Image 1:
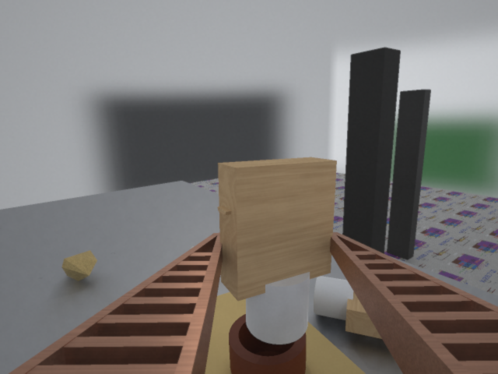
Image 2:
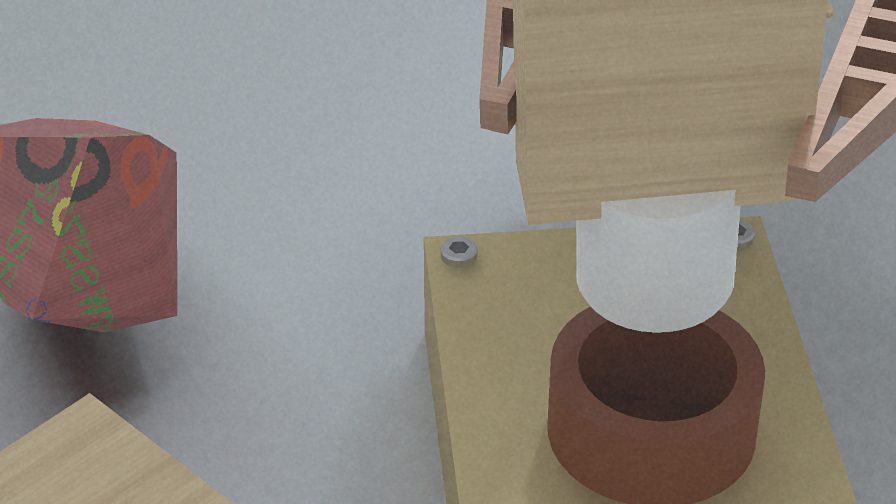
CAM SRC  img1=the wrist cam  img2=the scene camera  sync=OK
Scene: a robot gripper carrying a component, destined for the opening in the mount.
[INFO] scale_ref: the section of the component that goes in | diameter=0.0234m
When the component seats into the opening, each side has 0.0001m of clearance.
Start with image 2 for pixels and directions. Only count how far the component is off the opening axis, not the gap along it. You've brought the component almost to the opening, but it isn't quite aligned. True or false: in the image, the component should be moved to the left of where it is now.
False
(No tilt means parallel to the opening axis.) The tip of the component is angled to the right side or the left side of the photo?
It is angled to the right side.
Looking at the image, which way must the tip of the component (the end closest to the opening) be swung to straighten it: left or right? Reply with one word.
left
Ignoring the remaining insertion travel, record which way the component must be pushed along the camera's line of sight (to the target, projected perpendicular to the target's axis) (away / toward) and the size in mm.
Toward, 7 mm
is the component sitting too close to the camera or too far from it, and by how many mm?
too far from the camera, 7 mm
